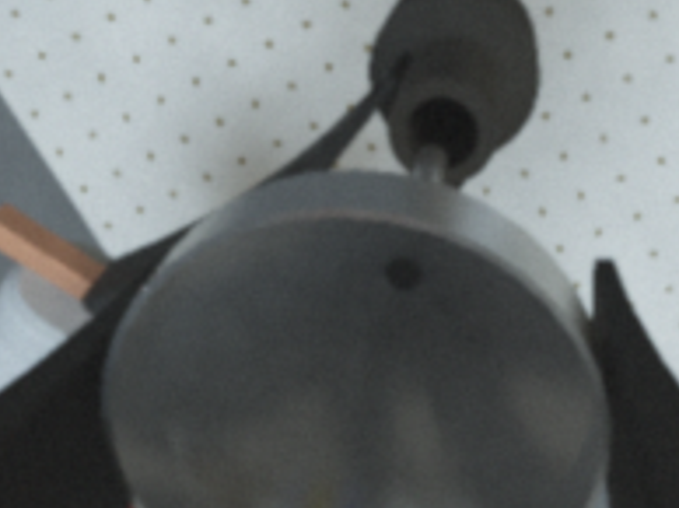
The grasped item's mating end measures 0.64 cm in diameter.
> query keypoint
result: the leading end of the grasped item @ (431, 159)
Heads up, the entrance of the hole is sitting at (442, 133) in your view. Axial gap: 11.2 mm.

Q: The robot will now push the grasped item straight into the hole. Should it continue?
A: Yes. It's lined up and straight, so push it straight in.
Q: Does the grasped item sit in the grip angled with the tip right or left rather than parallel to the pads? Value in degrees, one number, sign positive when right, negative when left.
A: 0
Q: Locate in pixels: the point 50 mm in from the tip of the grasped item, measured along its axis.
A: (400, 282)
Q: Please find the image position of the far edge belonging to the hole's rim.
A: (434, 167)
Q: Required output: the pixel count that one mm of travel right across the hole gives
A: 5.5
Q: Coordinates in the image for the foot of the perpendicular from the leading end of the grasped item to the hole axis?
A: (438, 152)
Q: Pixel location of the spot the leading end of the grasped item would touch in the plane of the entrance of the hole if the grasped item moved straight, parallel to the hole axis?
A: (436, 140)
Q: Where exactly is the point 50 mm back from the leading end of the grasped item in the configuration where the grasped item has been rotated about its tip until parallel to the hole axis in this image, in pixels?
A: (403, 282)
